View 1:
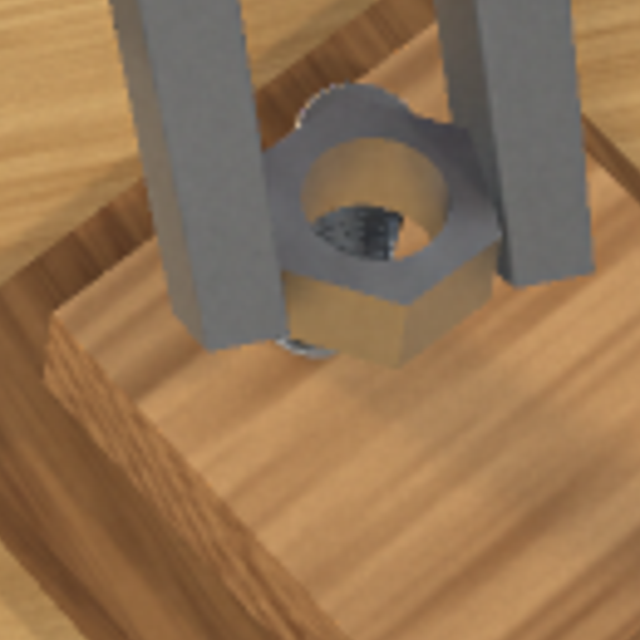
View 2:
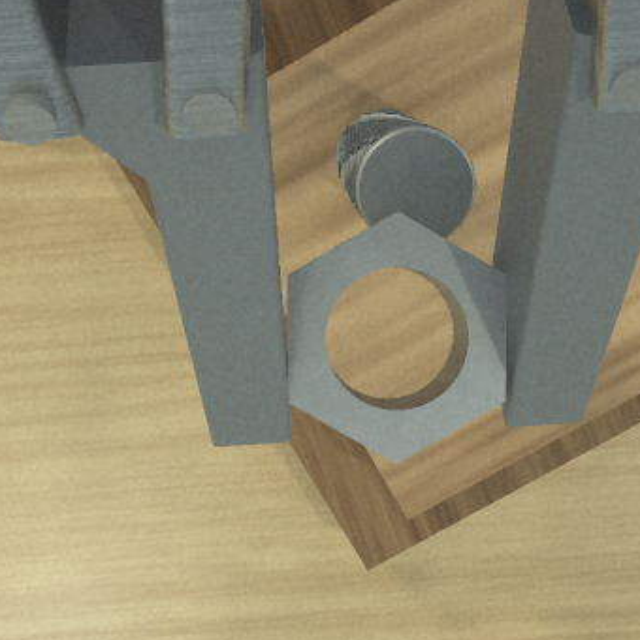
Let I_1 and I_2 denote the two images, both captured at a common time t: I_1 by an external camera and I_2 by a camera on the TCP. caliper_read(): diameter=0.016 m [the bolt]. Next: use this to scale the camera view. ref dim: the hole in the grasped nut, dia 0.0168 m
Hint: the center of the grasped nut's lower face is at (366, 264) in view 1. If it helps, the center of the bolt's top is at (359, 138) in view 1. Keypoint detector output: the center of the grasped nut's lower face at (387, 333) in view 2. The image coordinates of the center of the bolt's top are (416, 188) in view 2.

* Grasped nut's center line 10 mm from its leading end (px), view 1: (373, 216)
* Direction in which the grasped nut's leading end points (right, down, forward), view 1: [0.03, 0.60, 0.80]
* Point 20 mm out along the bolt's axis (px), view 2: (436, 207)
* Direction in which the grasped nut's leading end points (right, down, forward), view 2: [-0.03, -0.11, 0.99]
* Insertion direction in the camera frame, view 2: [-0.04, -0.28, 0.96]
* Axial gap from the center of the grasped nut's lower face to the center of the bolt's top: 4.0 mm
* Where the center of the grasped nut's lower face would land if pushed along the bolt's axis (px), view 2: (384, 326)
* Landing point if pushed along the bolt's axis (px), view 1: (362, 279)

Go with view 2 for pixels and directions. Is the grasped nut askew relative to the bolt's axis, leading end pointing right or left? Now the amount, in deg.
Right, 1°

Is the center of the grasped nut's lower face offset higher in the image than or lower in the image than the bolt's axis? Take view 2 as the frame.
Lower

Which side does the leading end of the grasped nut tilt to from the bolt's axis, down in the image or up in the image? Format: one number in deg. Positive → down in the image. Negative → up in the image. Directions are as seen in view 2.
+9

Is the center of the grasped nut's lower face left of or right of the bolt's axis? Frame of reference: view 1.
Right
